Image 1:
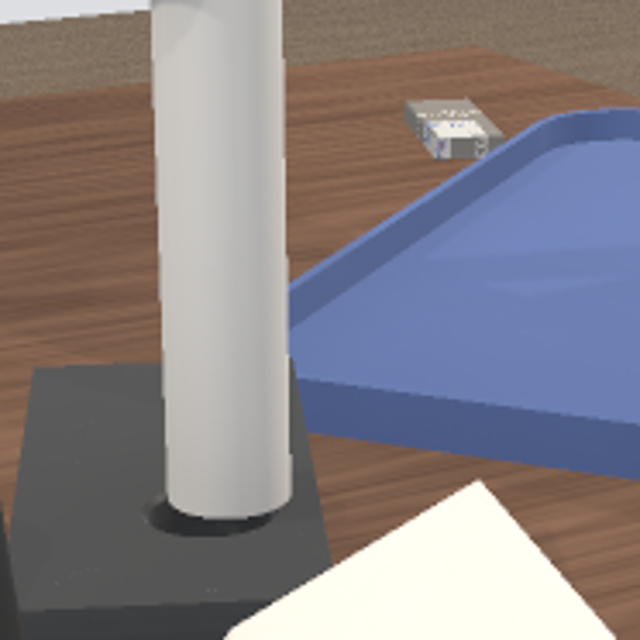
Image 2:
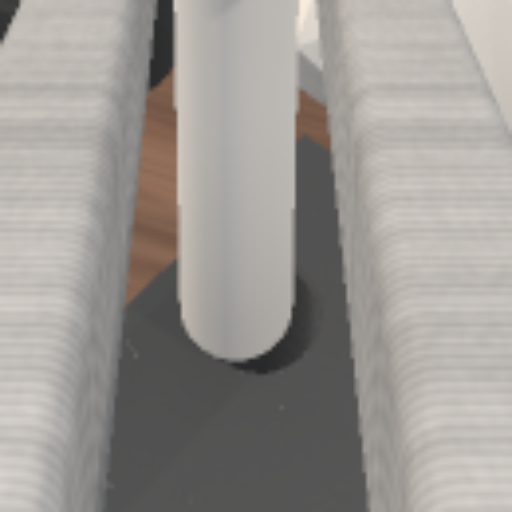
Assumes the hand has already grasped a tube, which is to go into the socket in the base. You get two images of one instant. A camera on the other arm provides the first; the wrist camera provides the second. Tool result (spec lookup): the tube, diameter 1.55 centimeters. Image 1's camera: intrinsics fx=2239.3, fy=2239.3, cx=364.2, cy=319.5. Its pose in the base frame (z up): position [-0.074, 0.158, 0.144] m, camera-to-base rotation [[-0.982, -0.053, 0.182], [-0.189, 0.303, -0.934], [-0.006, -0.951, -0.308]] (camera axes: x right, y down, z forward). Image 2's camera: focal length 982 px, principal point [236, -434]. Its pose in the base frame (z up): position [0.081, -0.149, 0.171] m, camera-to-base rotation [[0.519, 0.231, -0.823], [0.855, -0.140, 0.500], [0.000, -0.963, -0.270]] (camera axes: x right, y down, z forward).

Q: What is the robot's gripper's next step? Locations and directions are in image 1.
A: Shift the tube 2.5 mm left and 2.1 mm towards the camera. Then push it straight in.
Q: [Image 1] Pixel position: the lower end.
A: [229, 494]
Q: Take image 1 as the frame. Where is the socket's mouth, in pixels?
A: [210, 510]
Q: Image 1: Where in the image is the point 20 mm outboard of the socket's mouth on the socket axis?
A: [205, 359]
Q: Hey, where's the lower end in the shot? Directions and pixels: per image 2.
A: [236, 301]
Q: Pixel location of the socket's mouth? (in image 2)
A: [259, 309]
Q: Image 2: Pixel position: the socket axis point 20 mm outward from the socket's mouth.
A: [260, 194]
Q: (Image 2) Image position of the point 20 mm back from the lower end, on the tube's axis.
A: [236, 186]
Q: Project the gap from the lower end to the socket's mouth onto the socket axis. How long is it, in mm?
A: 1.1 mm
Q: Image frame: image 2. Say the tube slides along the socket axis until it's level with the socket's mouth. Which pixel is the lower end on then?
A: [236, 307]
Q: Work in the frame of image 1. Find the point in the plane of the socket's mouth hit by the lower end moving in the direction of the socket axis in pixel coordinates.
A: [229, 502]
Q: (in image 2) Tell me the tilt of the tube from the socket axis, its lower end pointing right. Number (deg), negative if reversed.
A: 0
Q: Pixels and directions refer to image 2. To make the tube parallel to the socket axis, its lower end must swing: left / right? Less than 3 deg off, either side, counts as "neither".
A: neither
